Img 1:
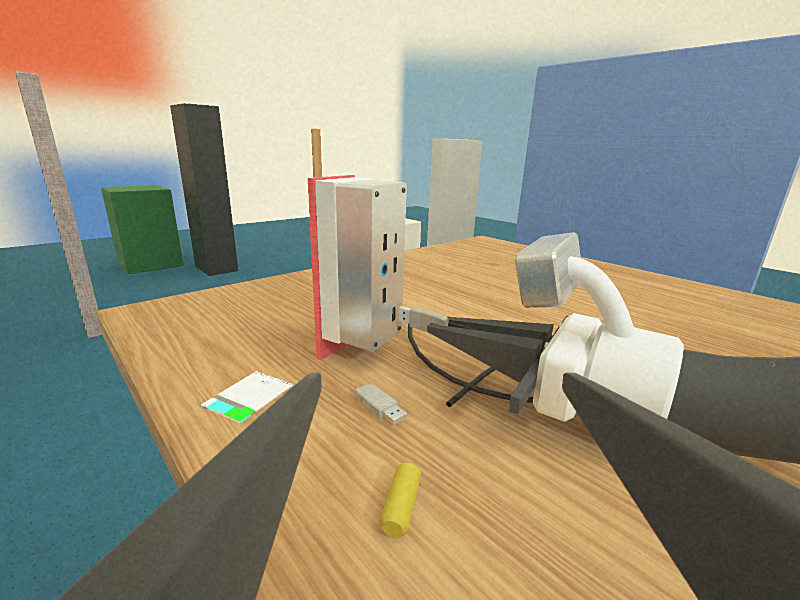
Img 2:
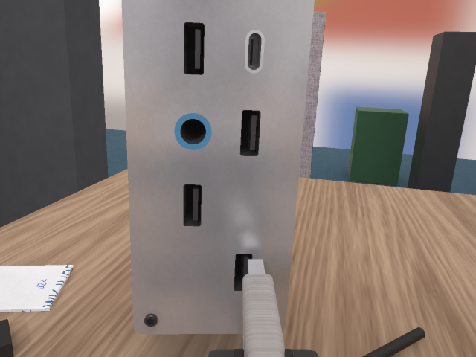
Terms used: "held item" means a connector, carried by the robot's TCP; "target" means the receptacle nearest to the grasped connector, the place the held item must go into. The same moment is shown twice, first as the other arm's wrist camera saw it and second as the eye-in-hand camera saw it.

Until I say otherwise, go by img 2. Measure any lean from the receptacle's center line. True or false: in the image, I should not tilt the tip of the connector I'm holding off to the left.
False

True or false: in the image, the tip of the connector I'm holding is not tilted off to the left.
True

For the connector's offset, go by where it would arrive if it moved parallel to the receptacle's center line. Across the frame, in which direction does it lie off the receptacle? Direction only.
right

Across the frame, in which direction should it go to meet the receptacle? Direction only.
left
